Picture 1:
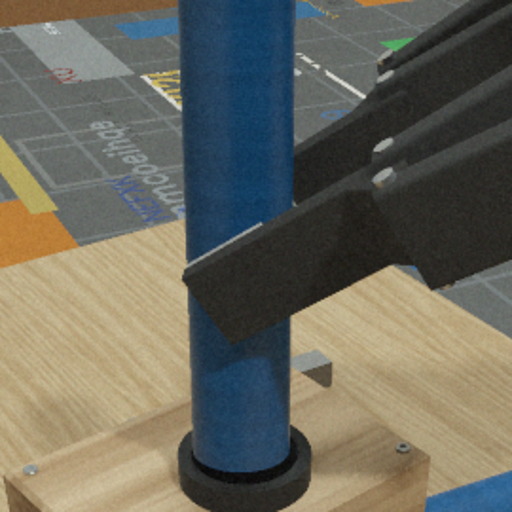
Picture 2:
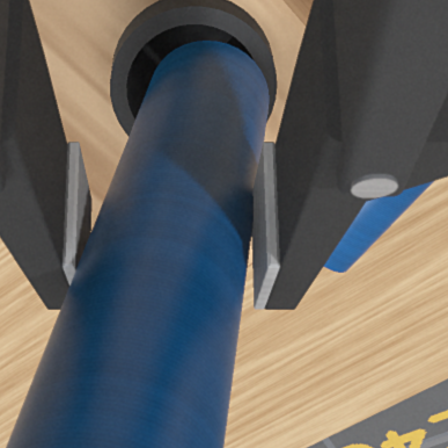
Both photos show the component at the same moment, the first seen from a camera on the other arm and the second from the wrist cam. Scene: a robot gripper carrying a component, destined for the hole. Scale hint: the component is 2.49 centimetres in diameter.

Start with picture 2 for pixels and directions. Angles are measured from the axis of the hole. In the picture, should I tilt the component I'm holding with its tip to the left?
Yes
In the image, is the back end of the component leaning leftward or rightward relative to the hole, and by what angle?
Leftward, 8°
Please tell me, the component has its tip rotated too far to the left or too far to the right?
Too far to the right.
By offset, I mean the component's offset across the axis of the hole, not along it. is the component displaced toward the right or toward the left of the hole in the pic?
toward the right
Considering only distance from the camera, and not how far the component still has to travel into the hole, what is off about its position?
It is too far from the camera
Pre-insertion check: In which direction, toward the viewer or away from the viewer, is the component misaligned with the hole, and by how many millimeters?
Away from the viewer, 0.7 mm
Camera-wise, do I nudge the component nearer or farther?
nearer
